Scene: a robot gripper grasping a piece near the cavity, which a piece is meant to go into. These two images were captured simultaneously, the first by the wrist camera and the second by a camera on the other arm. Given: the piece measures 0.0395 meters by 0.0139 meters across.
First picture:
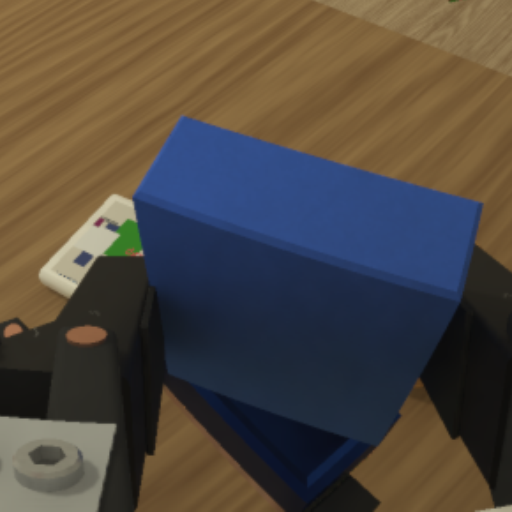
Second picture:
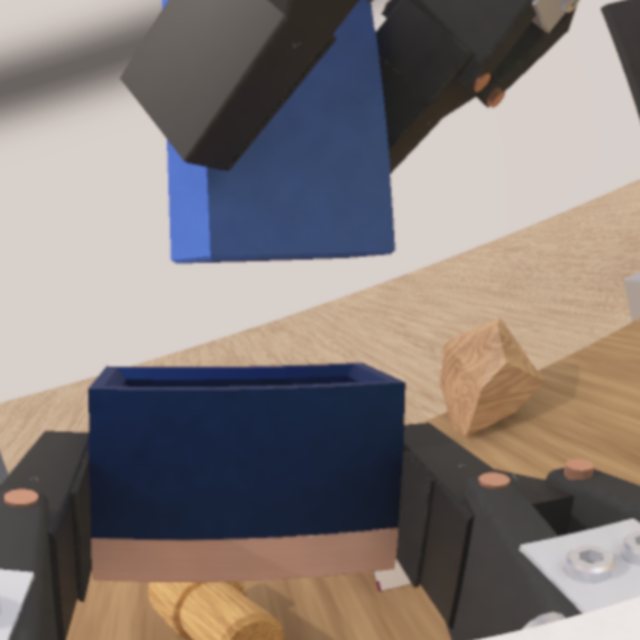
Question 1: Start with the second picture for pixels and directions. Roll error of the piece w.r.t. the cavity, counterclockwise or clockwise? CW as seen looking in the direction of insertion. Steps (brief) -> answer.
Across its tip, its midline runs from [193, 262] to [368, 256]
Matched to the cavity, that would run from [181, 264] to [391, 254]
So it's rolled about 26° counterclockwise
=> counterclockwise

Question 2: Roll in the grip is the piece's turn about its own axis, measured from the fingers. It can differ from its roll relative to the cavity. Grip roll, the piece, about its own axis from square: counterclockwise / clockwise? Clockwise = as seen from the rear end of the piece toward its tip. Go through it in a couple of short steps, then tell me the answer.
Across its tip, its midline runs from [193, 262] to [368, 256]
Square in the fingers, that would run from [225, 260] to [336, 259]
So it's rolled about 24° clockwise
=> clockwise

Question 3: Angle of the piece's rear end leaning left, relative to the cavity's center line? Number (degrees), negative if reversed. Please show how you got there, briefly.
Tip at [289, 259]
20 mm back along its center line: [282, 147]
If it were straight, that would be at [287, 147]
The difference has a component of 4.1 px left
At about 5.55 px/mm, that's 4.1 / 5.55 = 0.7 mm
Its rear end leans asin(0.7 / 20) = 2° that way, so its tip points right
=> 2

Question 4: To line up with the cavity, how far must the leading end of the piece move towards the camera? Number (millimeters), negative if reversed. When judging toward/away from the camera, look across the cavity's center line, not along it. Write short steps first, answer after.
The second picture: tip at [289, 259], cavity at [242, 376]
The first picture: tip at [284, 380], cavity at [267, 373]
Let g be the gap along the axis, d the offset away from the second picture's camera, and s the offset to the right in the second picture
s ≈ 8.3 mm
In the second picture it looks 20.3 mm out along the axis: 0.99 g + 0.15 d - 0.01 s = 20.3
In the first picture it looks 3.3 mm across the axis (right is positive): 0.73 d + 0.69 s = 3.3
Solving: g = 21.1 mm, d = -3.3 mm
=> -3.3

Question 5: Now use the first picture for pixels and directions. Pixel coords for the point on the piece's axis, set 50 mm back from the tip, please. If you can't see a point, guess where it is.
[305, 243]

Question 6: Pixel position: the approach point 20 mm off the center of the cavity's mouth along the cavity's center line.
[272, 339]

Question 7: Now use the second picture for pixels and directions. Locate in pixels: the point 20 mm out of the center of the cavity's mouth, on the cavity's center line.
[243, 266]

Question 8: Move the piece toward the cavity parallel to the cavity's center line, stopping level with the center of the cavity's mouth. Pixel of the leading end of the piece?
[288, 378]

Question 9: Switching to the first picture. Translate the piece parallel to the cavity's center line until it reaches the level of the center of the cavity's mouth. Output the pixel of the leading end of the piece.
[277, 411]

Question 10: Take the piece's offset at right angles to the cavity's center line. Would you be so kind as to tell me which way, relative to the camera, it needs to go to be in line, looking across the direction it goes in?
Away from the camera

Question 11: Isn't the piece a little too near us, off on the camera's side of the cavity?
Yes
